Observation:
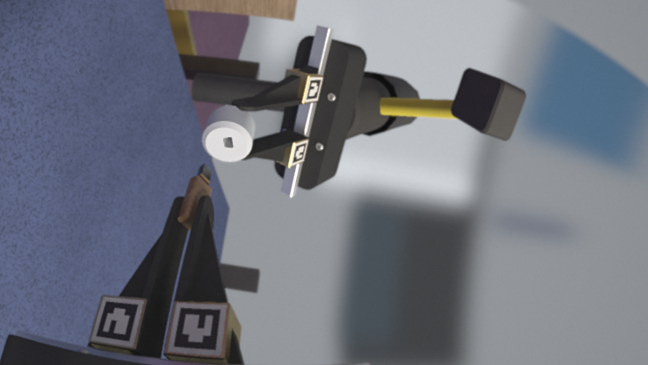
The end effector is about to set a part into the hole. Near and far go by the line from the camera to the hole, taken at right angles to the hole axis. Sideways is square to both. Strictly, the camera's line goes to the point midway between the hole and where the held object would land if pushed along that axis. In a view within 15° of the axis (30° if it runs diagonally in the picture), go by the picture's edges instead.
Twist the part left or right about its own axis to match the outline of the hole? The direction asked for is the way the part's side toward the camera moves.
right
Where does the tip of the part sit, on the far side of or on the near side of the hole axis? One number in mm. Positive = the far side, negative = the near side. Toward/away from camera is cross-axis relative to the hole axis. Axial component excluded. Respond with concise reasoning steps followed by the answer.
Tip at (205, 168), hole at (228, 142)
Gap along the axis ≈ 18.1 mm
Pushed straight in, it lands at (213, 143)
Its miss has a component of 4.8 px to the far side
Scale that way ≈ 1.67 px/mm
Offset = 4.8 / 1.67 = 2.9 mm
So: +2.9
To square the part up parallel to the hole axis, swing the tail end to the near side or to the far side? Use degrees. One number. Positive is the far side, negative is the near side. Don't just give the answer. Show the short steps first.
Tip at (205, 168)
30 mm back along its center line: (190, 222)
If it were straight, that would be at (190, 222)
The difference has a component of 0.0 px to the near side
At about 1.63 px/mm, that's 0.0 / 1.63 = 0.0 mm
Its tail end leans asin(0.0 / 30) = 0° that way
So: 0
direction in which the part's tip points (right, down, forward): [-0.01, -0.72, 0.70]
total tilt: 0°
